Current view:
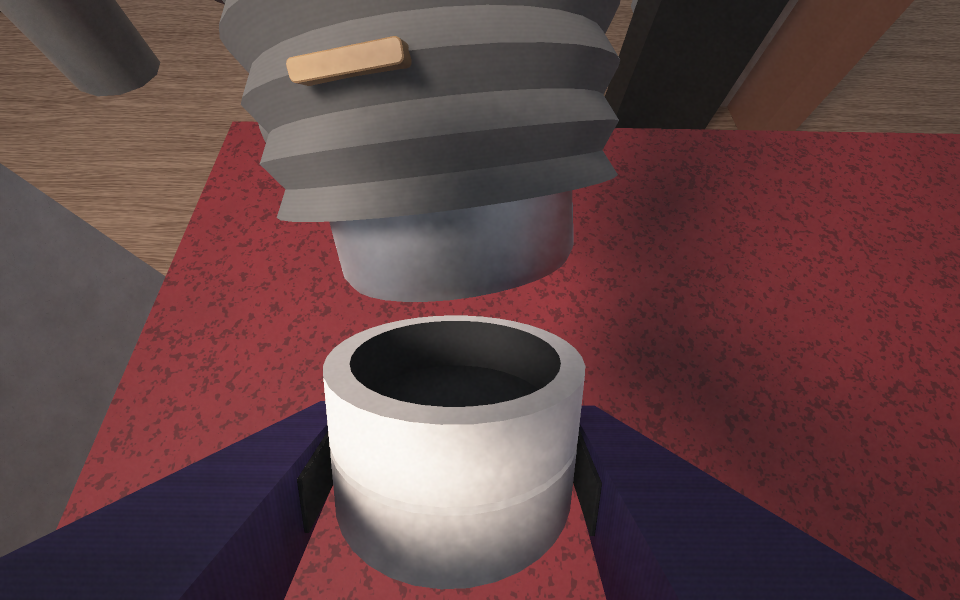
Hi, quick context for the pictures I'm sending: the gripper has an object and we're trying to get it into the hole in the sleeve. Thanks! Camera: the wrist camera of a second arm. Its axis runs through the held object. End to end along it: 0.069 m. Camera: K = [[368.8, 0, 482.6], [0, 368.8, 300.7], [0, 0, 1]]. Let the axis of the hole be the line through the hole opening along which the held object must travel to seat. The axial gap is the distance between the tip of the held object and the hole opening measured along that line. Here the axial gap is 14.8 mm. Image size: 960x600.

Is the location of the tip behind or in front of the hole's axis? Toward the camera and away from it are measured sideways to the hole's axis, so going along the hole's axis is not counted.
in front

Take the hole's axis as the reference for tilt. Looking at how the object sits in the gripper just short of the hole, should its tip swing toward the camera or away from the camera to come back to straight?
Its tip should swing 6° toward the camera.

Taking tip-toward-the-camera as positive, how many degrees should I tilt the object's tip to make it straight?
6 degrees
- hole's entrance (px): x=457, y=352
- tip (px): x=460, y=261
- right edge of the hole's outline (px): x=557, y=352
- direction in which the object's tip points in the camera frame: [0.11, 0.92, 0.37]
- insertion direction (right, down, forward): [-0.03, 0.97, 0.26]
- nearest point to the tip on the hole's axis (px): x=458, y=258
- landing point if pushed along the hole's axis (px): x=459, y=359
